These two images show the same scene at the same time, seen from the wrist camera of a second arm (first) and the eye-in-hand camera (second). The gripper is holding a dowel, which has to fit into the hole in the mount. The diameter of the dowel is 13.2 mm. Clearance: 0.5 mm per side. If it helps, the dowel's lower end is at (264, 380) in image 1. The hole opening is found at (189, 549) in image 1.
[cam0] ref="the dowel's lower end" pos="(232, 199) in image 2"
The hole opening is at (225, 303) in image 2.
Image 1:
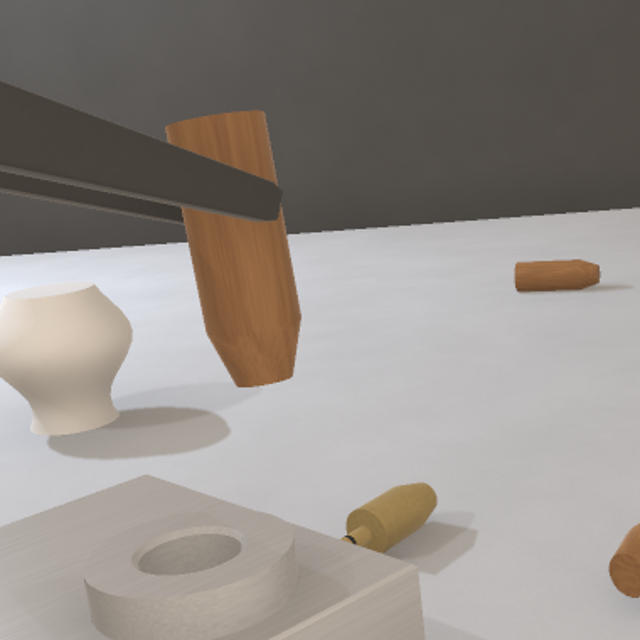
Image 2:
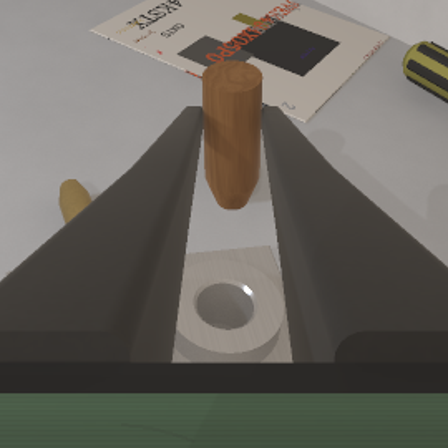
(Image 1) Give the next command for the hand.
Swing the dowel's rear end 2 degrees to the right and 6 degrees toward the viewer, pivoting on its tip. Shift the dowel 13.6 mm to the left and 5.5 mm toward the viewer. Then push it straight in.
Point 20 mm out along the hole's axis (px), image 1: (166, 410)
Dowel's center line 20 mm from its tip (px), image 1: (237, 236)
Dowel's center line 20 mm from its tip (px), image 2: (232, 133)
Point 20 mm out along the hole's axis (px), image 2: (235, 244)
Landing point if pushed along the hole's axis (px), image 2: (223, 258)
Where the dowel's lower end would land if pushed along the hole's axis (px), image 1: (284, 518)

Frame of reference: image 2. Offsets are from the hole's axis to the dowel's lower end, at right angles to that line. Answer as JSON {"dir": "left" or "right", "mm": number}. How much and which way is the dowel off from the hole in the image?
{"dir": "left", "mm": 2.3}

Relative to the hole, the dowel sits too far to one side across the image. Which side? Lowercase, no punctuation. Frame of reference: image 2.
left
